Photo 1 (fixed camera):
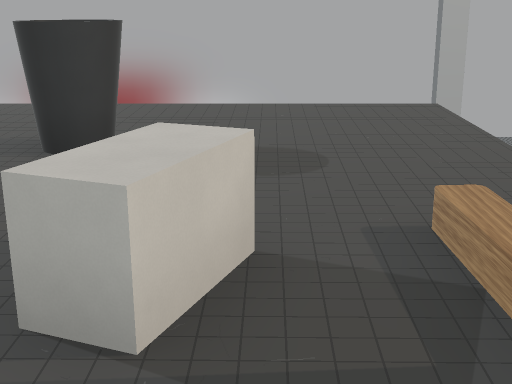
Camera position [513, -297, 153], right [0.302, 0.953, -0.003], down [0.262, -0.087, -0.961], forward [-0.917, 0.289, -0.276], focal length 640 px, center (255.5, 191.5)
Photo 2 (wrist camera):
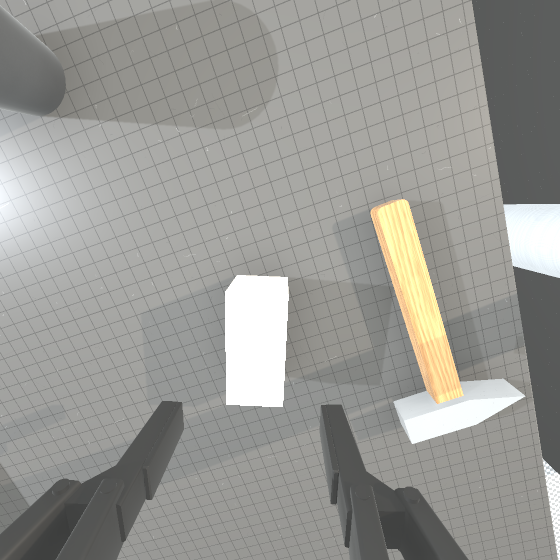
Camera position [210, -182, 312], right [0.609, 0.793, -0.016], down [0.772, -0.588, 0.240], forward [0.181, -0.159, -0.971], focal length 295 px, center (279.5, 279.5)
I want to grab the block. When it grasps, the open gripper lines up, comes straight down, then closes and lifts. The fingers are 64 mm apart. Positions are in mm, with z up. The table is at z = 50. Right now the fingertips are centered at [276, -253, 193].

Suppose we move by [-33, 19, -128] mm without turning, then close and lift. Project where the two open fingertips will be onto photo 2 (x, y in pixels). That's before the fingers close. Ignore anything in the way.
[224, 275] and [298, 276]

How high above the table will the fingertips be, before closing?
15 mm

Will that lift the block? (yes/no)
yes

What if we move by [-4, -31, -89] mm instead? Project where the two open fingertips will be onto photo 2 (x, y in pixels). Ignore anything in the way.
[188, 354] and [271, 355]

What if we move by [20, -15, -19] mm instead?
[198, 430] and [314, 432]

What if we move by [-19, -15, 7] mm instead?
[125, 414] and [269, 417]

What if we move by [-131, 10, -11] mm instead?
[0, 170] and [152, 172]
